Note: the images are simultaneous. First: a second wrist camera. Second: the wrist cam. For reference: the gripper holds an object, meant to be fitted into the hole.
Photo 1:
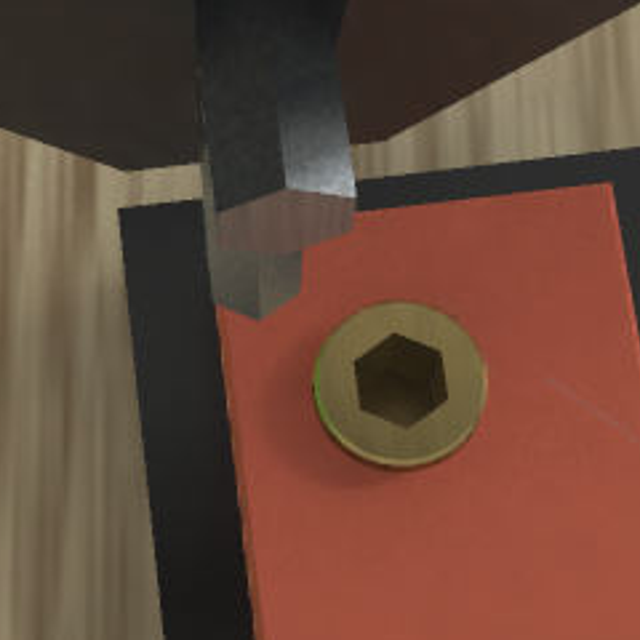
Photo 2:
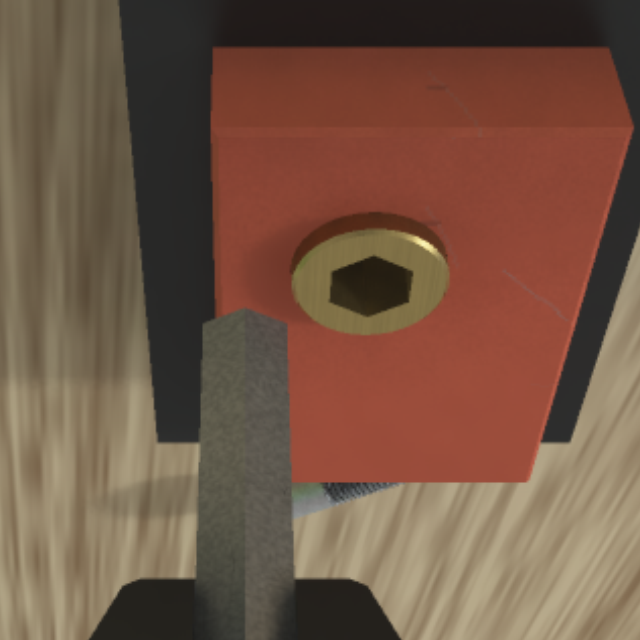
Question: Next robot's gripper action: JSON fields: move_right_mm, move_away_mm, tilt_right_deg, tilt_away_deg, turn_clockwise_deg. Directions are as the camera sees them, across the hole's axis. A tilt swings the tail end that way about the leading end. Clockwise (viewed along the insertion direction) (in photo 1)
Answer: {"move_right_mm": 13.6, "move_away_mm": -3.7, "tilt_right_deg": 0, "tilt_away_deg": 0, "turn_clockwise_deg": 0}
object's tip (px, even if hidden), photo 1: (253, 276)
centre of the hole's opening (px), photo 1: (400, 380)
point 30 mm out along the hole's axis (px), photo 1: (433, 245)
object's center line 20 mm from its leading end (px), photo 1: (251, 170)
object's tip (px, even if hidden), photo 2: (245, 334)
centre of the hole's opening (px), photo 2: (370, 287)
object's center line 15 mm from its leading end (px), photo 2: (245, 477)
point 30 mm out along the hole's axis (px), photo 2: (395, 556)
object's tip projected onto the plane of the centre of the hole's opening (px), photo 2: (245, 239)
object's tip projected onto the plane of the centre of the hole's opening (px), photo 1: (254, 326)

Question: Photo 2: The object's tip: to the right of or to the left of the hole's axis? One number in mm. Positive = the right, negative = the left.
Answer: -11.9

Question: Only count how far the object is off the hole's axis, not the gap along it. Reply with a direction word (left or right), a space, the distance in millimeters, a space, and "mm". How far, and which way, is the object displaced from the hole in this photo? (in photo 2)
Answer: left 11.9 mm

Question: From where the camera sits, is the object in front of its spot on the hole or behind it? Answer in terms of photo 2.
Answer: in front

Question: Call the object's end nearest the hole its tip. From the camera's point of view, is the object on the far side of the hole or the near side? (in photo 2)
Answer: The near side
